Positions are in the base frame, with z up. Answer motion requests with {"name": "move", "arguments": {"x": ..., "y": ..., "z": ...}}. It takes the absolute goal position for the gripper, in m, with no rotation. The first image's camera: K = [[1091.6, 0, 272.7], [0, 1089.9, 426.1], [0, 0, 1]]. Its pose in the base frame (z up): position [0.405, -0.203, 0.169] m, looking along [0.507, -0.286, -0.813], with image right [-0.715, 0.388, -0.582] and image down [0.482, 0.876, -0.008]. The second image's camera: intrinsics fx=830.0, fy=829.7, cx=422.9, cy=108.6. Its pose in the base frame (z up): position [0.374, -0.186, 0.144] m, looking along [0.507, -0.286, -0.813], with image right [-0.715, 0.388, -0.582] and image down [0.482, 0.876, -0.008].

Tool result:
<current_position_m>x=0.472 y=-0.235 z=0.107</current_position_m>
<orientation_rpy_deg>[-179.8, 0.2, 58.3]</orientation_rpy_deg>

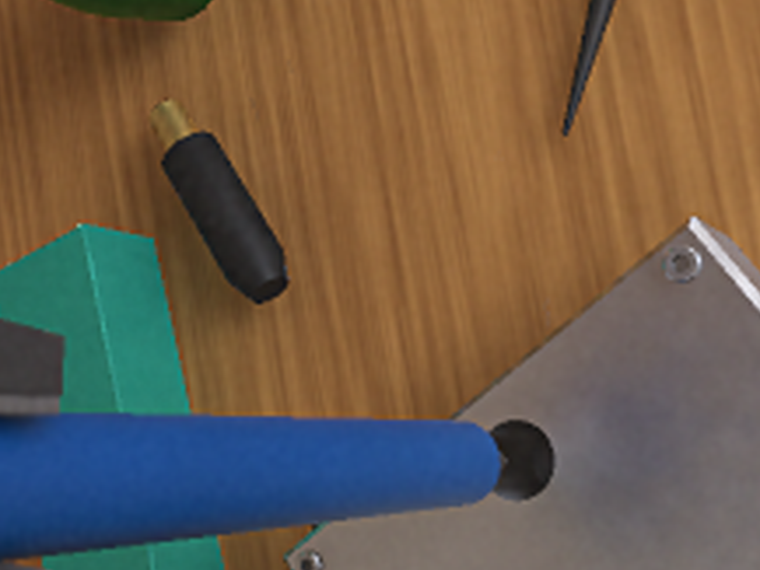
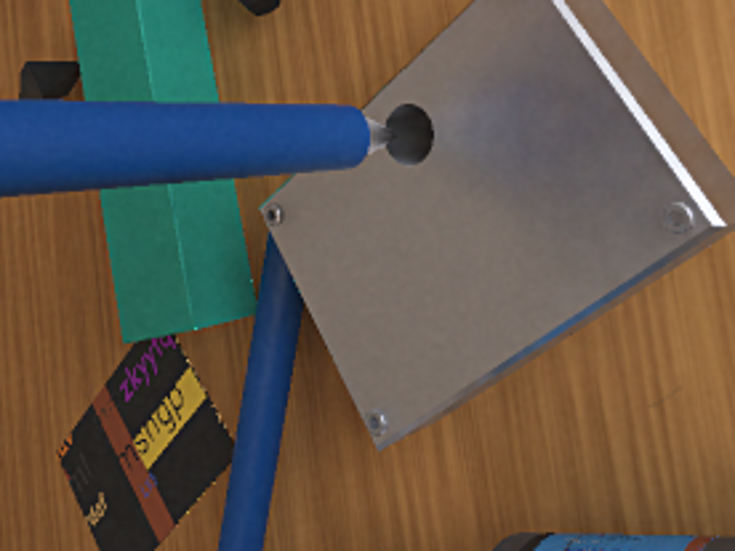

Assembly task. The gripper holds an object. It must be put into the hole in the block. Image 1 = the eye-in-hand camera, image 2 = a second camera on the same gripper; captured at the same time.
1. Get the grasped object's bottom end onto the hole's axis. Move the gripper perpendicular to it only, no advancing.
{"name": "move", "arguments": {"x": 0.472, "y": -0.235, "z": 0.107}}
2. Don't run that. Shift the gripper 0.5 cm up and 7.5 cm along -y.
{"name": "move", "arguments": {"x": 0.472, "y": -0.310, "z": 0.112}}
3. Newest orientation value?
[-179.8, 0.2, 58.3]
